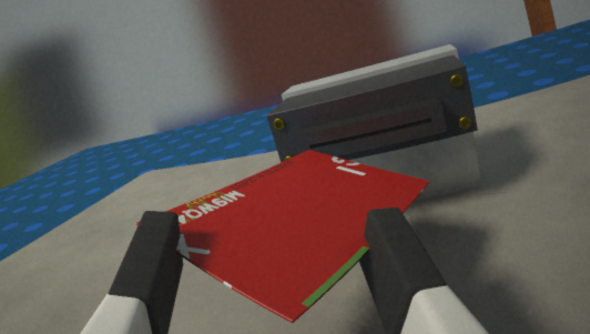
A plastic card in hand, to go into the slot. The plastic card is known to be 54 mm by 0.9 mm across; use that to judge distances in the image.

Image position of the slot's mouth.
(369, 134)

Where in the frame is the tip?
(365, 165)

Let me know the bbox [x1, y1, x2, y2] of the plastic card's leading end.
[311, 150, 426, 182]

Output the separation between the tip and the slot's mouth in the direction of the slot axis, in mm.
16.7

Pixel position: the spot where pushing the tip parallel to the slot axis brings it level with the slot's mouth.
(368, 150)

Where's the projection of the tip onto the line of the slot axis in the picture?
(366, 148)

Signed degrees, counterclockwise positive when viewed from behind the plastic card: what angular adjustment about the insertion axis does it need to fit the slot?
+19

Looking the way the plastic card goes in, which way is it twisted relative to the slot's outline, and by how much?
Clockwise, 19°

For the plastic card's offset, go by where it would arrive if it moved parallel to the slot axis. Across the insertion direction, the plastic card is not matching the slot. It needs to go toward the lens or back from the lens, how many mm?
Toward the lens, 7.4 mm.

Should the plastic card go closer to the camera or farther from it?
Closer

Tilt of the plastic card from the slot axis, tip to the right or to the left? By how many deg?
21 deg right

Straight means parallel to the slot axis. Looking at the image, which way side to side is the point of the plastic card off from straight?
Right

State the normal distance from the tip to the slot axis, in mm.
7.5
